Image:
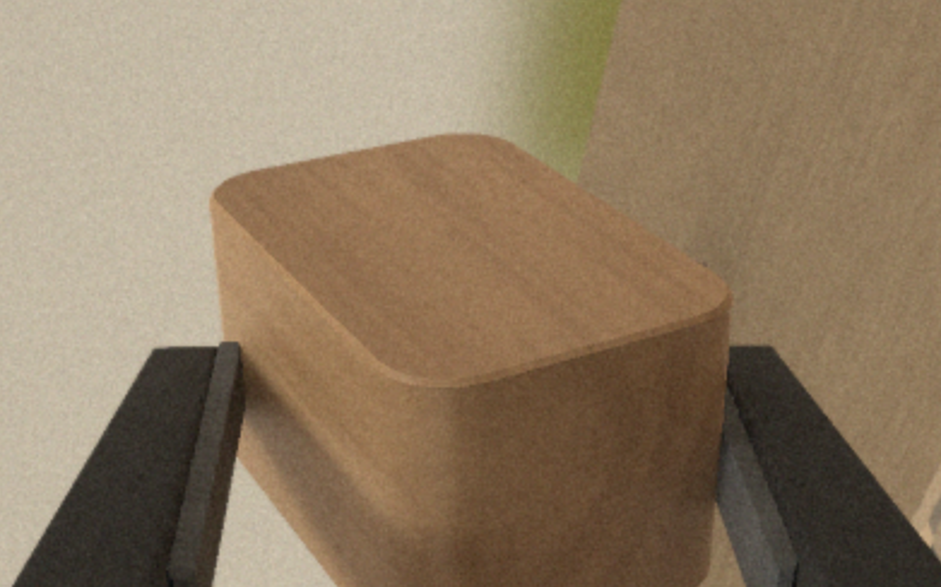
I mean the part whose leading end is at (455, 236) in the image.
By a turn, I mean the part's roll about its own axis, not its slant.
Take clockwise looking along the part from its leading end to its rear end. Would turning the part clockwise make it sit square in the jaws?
yes
